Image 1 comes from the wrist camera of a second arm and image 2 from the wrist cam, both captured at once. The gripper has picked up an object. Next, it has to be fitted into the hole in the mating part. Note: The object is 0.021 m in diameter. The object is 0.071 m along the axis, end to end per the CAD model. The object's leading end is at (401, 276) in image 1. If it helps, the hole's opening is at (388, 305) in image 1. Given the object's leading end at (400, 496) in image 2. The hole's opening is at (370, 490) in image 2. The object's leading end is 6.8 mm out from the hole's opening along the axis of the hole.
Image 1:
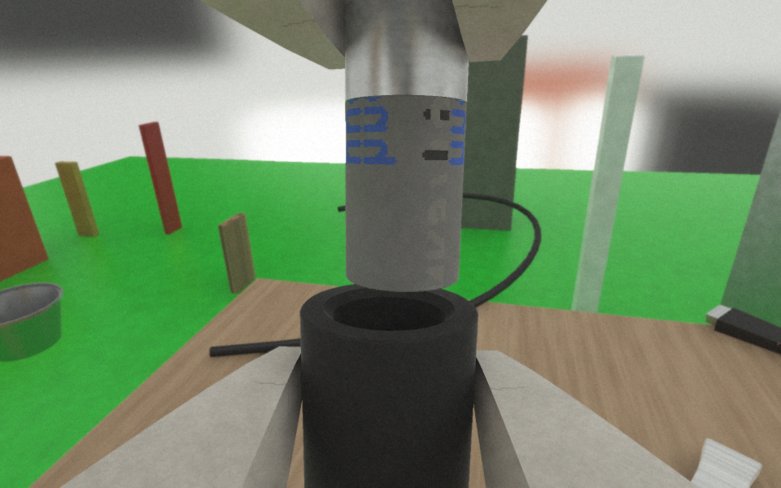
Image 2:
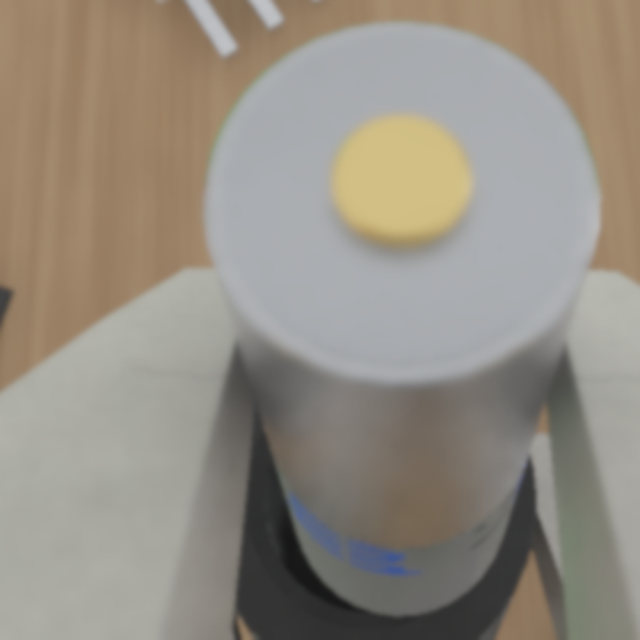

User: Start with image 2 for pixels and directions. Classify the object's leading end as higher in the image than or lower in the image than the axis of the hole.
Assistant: lower
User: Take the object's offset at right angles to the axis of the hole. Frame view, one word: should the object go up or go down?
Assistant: up
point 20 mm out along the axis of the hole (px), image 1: (390, 204)
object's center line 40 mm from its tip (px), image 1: (406, 49)
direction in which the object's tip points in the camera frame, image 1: [-0.01, 0.98, 0.19]
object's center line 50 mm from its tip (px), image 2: (400, 317)
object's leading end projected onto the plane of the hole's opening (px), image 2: (400, 512)
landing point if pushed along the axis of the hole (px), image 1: (401, 311)
